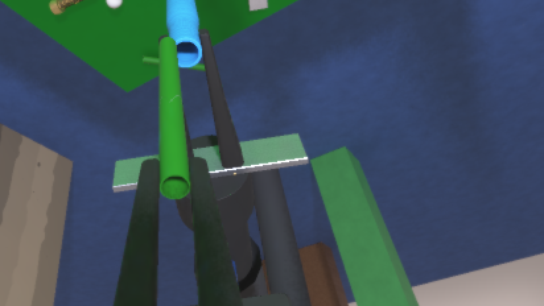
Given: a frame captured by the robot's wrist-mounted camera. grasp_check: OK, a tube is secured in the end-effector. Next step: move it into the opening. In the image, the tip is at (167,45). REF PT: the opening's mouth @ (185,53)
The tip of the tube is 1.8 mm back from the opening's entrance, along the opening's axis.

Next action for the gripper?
Shift the tube 10 mm to the right and 6 mm further from the camera. Then slide it straight in.
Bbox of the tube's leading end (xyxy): [159, 37, 176, 52]
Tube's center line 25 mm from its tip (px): (168,65)
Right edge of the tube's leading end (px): (176,44)
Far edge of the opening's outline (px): (186,65)
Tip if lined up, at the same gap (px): (186,54)
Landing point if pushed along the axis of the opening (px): (167,43)
